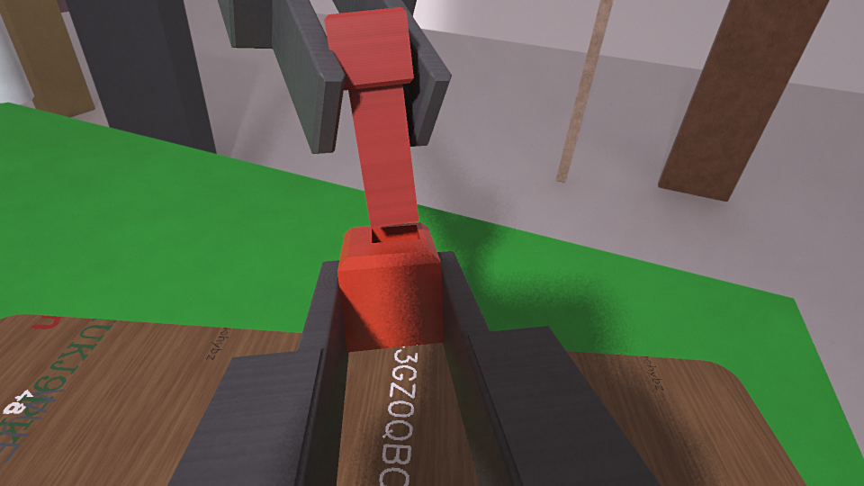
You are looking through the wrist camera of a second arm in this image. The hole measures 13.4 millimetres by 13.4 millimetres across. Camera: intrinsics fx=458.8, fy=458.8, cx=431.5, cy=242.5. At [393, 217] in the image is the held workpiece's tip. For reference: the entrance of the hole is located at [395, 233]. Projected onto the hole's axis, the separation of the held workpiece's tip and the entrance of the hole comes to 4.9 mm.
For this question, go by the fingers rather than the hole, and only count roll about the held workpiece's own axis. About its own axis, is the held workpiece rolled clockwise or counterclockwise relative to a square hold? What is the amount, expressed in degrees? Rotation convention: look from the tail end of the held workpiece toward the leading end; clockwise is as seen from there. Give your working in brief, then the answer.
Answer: Across its leading end, its midline runs from [370, 220] to [416, 213]
Square in the fingers, that would run from [372, 222] to [414, 211]
So it's rolled about 21° clockwise
=> clockwise, 21°
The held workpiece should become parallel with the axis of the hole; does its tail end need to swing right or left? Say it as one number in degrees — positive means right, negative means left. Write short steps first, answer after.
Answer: Leading end at [393, 217]
50 mm back along its center line: [366, 21]
If it were straight, that would be at [379, 21]
The difference has a component of 13.0 px left
At about 4.15 px/mm, that's 13.0 / 4.15 = 3.1 mm
Its tail end leans asin(3.1 / 50) = 4° that way, so its leading end points right
=> 4
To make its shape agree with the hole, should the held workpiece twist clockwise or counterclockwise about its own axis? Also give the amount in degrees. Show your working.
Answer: Across its leading end, its midline runs from [370, 220] to [416, 213]
Matched to the hole, that would run from [370, 220] to [416, 213]
So it's rolled about 0°
=> 0°
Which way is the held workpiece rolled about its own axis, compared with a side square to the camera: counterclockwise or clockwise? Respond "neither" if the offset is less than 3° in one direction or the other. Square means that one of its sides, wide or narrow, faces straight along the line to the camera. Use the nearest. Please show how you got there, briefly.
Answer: Across its leading end, its midline runs from [370, 220] to [416, 213]
Square to the camera, that would run from [370, 220] to [416, 213]
So it's rolled about 0°
=> neither
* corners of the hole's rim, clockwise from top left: [371, 228], [416, 224], [420, 239], [371, 243]
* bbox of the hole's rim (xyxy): [371, 224, 420, 243]
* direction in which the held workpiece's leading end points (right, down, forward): [0.10, 0.92, 0.38]
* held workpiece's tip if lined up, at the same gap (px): [394, 216]
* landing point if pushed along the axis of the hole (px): [395, 233]
